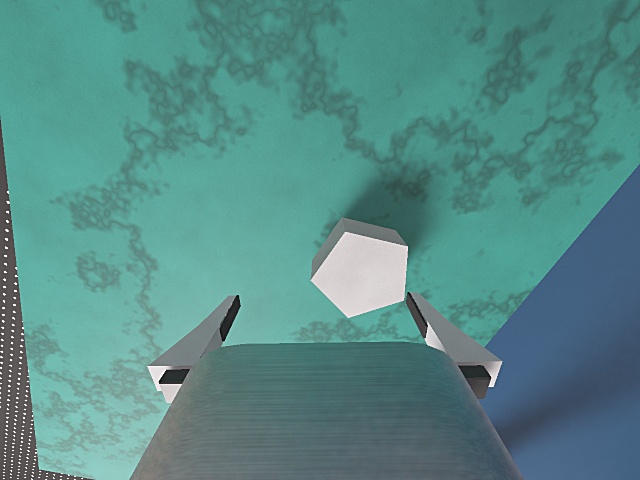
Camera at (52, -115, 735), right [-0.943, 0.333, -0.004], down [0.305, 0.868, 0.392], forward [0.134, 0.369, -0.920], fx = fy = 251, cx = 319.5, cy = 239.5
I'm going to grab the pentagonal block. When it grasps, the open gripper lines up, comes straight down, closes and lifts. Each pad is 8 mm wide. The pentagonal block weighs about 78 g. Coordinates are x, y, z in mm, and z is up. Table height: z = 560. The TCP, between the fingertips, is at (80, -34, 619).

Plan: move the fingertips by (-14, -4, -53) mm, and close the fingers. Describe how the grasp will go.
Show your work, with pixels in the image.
Open fingertips: (275, 247) and (401, 245)
Their height above the table: 6 mm
Way in: clear.
The fingers overlap it by 23 mm from their tips.
Width at the pads: 53 mm
Once gripped, the pads press on it about 20° from head-on.
Weight: about 78 g
Center of mass: (360, 266), 13 mm horizontally from the middle of where it's gripped
The pads can hold that.
Answer: It's held firmly, and lifts cleanly.
